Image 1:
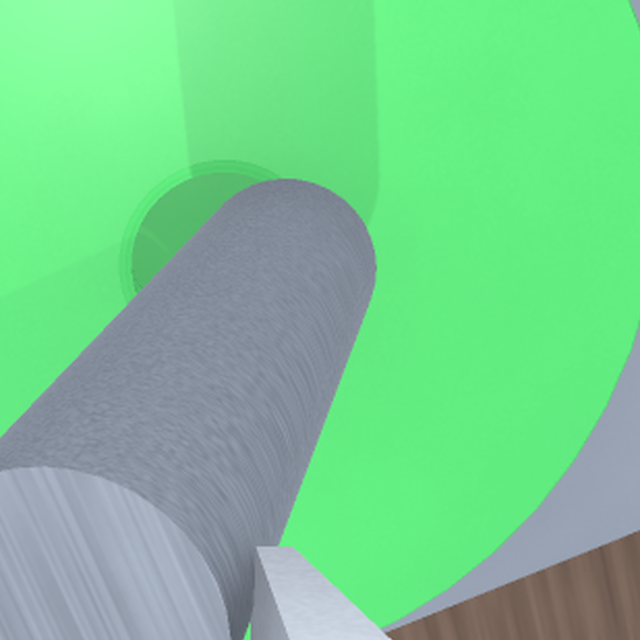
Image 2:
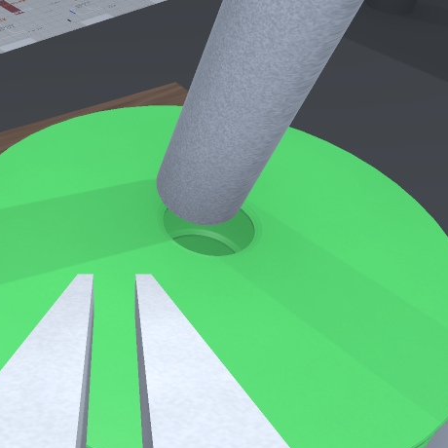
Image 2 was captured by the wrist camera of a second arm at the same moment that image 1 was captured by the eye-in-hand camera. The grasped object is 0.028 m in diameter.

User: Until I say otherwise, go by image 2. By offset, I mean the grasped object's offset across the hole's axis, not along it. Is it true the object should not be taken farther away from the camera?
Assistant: Yes

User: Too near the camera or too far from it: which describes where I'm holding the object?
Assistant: Too far from it.

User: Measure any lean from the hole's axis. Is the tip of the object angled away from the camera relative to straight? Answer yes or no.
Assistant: yes

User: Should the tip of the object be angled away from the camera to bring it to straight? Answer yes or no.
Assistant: no

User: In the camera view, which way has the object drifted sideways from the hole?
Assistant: To the left

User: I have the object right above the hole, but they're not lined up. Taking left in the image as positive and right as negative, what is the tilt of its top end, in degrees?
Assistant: -9.4°

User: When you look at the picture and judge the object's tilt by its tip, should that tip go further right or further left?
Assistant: The tip should go further right.

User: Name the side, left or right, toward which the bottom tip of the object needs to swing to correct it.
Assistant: right
